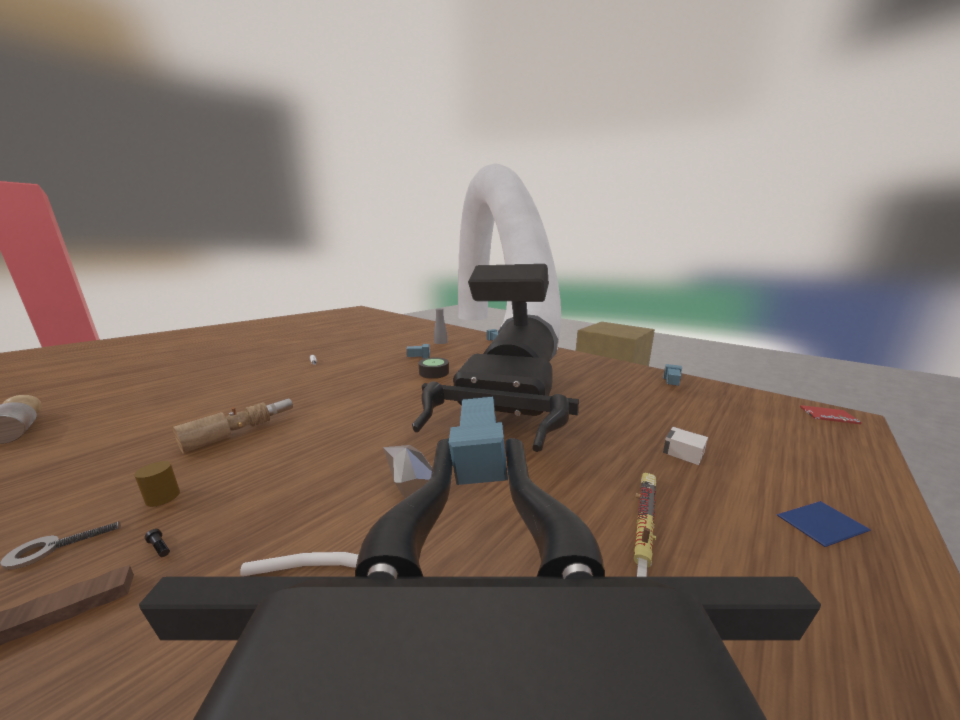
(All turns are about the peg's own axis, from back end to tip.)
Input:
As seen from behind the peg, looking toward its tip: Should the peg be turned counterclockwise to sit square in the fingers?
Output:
no

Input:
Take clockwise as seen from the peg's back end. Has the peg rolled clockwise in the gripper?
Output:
no

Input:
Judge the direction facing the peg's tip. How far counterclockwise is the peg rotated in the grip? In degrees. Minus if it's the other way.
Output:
-6.6
